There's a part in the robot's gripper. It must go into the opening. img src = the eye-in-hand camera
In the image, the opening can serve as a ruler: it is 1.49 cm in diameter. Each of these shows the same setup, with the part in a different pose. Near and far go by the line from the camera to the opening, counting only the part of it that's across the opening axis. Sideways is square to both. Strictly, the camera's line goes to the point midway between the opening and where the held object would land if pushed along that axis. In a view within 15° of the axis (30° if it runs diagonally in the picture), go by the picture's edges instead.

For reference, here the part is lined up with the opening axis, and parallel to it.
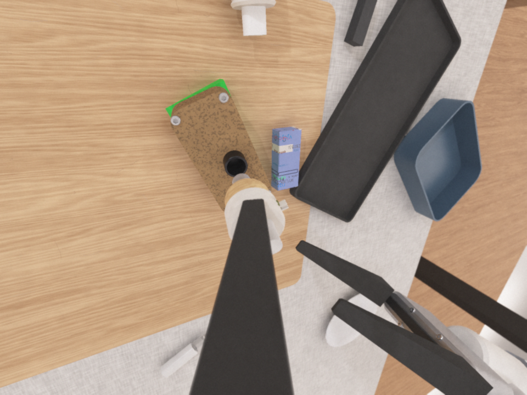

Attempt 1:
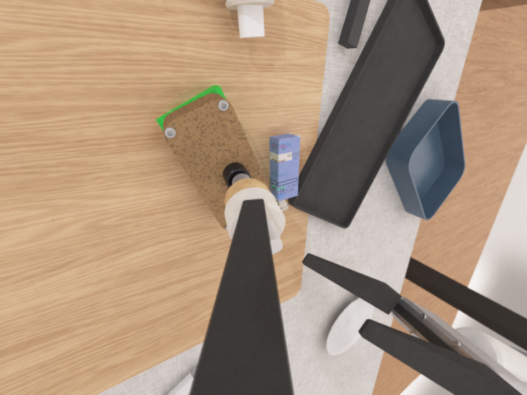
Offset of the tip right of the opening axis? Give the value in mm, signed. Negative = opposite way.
1
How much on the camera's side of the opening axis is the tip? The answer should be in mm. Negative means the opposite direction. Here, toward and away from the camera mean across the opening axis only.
-1
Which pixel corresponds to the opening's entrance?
[238, 180]
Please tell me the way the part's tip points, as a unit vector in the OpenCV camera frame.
[-0.22, -0.52, 0.82]

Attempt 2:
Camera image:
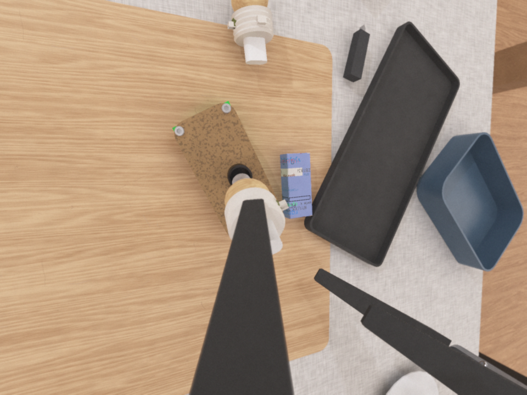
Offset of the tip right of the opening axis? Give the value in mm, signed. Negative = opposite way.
0
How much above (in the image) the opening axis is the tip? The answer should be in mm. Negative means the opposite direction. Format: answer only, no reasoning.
-2
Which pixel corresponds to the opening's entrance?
[240, 177]
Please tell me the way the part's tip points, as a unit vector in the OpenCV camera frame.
[-0.22, -0.52, 0.82]

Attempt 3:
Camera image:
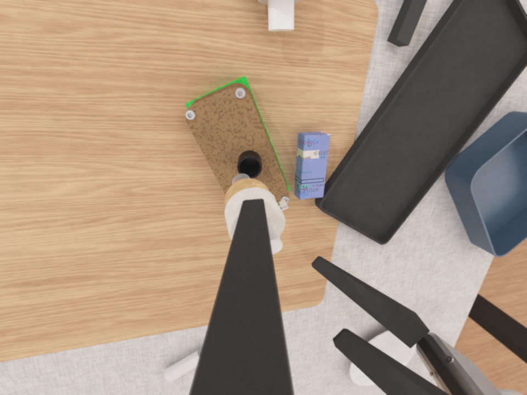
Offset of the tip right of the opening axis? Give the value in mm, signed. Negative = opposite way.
-6
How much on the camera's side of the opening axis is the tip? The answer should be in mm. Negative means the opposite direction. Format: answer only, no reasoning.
-6
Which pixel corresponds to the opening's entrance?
[249, 167]
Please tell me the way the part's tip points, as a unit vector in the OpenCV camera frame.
[-0.22, -0.52, 0.82]

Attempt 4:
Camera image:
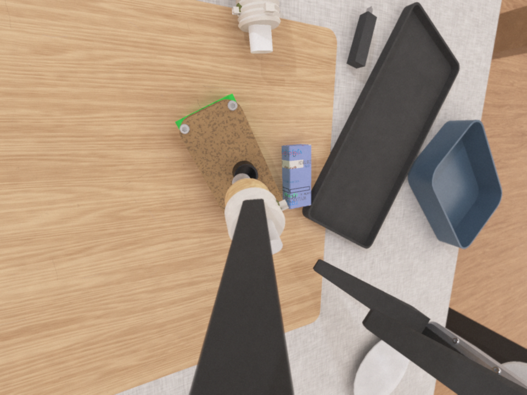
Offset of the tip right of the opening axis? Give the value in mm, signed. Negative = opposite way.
-5
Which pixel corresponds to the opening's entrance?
[246, 176]
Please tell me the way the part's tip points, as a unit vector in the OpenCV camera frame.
[-0.22, -0.52, 0.82]

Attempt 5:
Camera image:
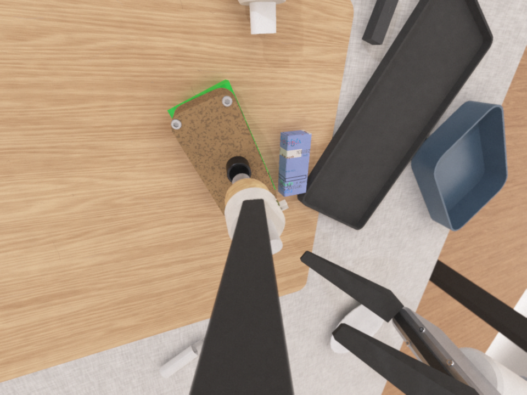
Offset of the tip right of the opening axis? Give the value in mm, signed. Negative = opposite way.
0
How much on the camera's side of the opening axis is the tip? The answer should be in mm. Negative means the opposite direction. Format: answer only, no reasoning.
0
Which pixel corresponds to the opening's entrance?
[239, 174]
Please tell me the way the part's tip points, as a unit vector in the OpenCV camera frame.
[-0.22, -0.52, 0.82]
